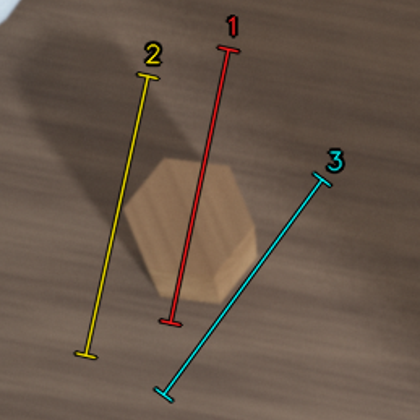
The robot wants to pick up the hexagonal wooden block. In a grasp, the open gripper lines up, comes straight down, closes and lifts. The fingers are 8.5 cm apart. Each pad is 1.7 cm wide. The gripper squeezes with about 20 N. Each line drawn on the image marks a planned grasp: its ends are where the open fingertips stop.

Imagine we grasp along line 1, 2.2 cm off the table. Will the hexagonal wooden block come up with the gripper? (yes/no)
yes
